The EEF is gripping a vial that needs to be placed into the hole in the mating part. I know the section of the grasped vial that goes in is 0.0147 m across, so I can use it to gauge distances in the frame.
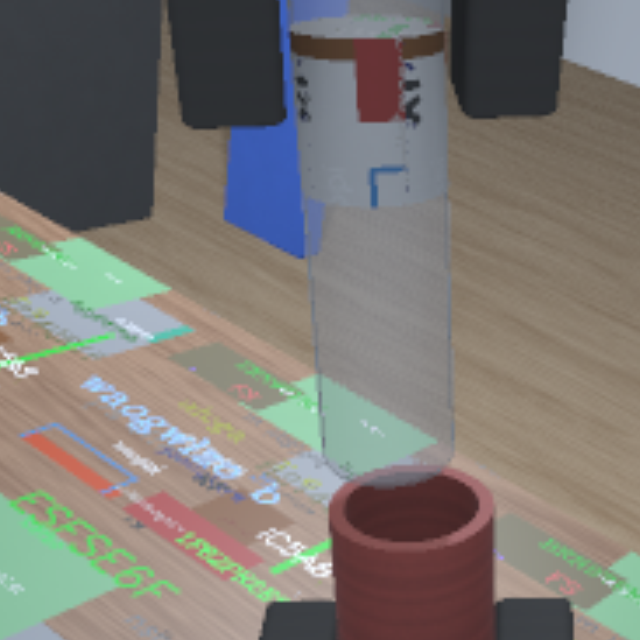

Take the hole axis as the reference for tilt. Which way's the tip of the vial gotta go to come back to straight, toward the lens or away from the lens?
Away

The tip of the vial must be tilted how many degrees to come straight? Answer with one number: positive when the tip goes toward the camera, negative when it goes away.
-2°

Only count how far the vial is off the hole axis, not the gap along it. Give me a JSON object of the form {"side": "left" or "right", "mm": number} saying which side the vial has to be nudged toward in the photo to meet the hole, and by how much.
{"side": "right", "mm": 2.3}

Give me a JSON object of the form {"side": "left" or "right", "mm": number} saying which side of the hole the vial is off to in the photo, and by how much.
{"side": "left", "mm": 2.3}

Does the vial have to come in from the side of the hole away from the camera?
Yes

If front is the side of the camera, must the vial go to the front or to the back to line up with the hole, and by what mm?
To the front, 2.4 mm.
